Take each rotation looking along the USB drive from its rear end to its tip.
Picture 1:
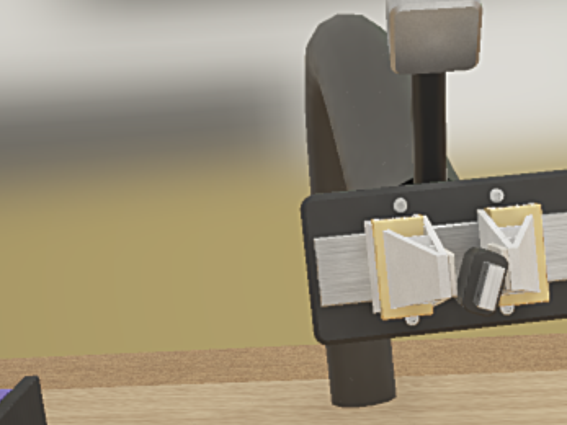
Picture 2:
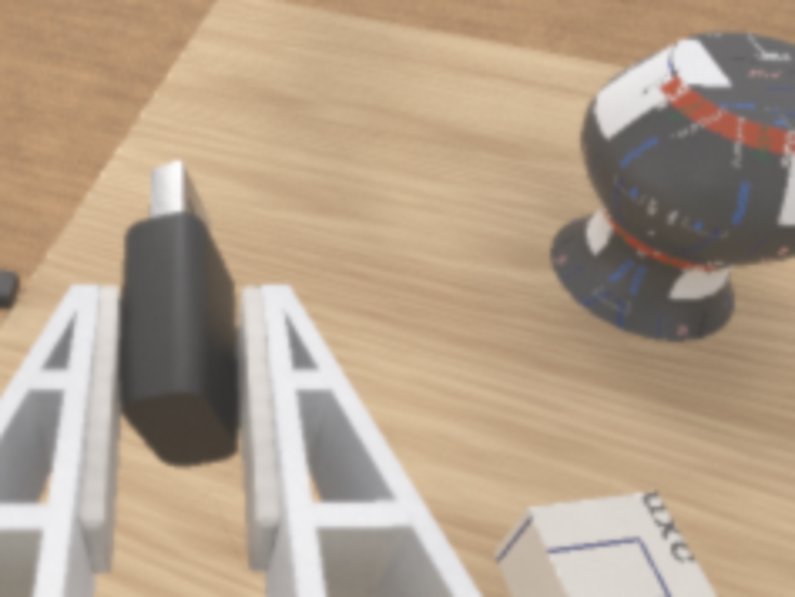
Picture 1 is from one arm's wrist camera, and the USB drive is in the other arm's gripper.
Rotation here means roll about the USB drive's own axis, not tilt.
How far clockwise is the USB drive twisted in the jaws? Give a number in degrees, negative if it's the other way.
-20.4
